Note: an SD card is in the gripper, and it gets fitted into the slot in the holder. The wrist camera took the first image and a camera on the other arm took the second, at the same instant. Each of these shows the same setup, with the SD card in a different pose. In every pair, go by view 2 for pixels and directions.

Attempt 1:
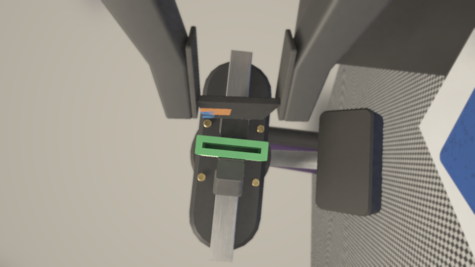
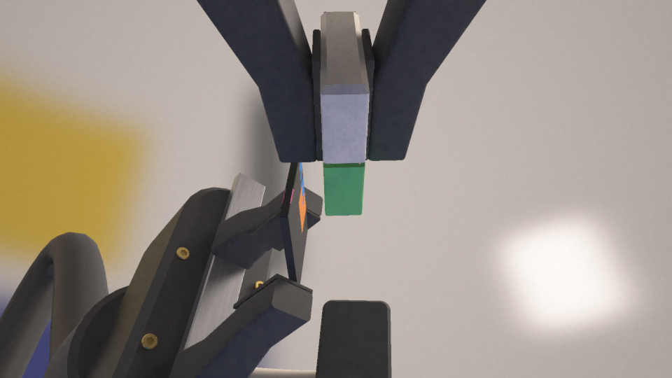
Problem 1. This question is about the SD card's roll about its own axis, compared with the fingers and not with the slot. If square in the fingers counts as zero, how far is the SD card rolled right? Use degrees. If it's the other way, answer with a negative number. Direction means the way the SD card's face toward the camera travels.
0

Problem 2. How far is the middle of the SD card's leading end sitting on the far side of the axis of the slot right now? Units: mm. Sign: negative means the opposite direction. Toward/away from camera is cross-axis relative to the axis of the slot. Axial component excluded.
1

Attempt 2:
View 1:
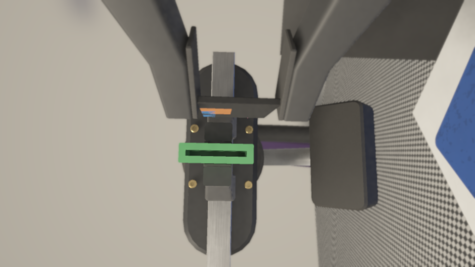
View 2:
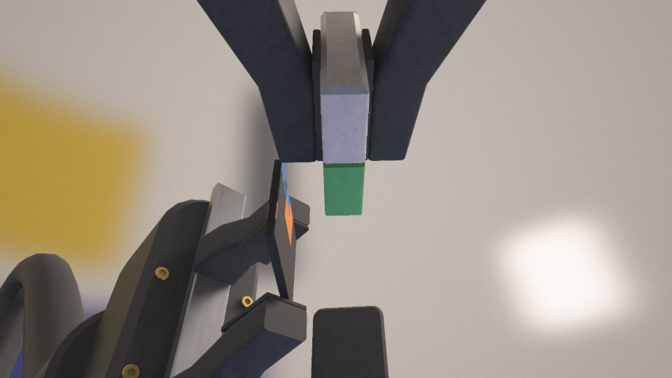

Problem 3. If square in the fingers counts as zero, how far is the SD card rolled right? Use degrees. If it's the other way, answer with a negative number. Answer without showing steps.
0

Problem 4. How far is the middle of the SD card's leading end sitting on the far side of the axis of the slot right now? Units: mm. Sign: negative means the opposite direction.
-6

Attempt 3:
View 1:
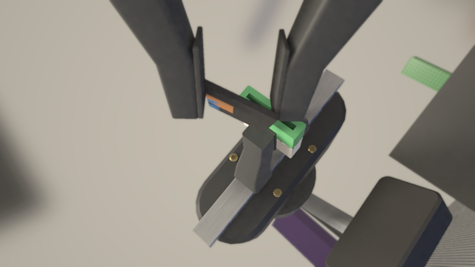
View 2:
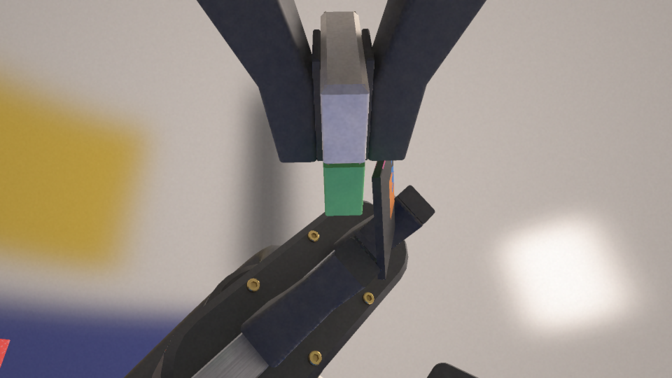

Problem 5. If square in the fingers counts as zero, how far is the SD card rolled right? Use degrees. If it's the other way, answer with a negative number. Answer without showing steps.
25

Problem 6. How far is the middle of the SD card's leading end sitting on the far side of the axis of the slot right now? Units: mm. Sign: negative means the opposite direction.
9

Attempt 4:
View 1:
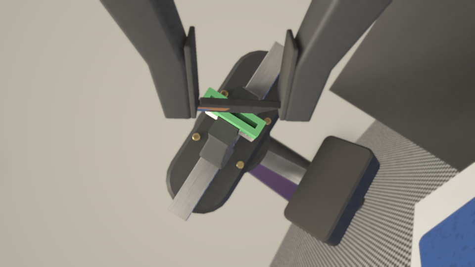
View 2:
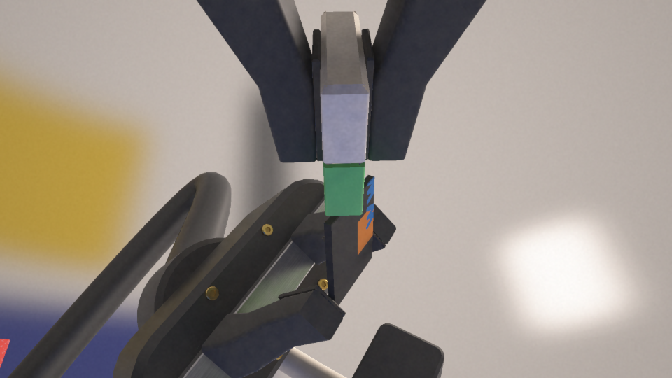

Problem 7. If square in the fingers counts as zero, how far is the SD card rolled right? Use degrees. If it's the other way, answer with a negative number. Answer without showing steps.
0

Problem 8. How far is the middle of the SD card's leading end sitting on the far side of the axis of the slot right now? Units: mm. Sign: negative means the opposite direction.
2

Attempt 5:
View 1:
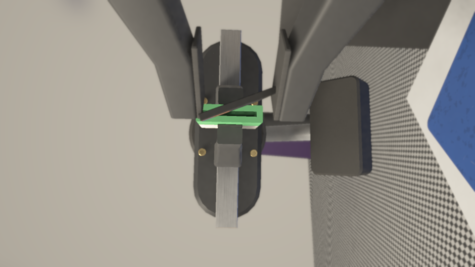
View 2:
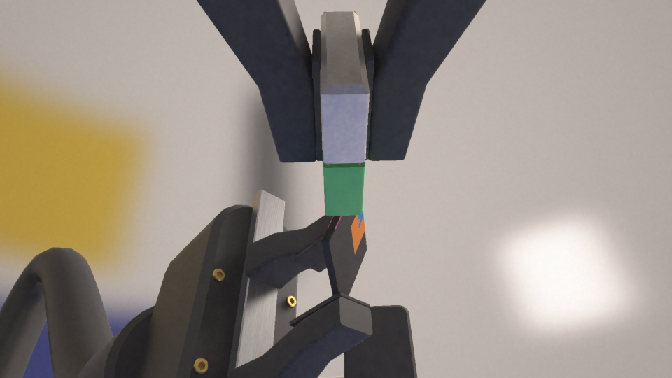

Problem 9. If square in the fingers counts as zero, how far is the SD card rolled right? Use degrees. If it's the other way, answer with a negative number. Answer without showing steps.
-21

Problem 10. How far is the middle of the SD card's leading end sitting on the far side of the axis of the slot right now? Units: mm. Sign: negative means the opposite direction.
0
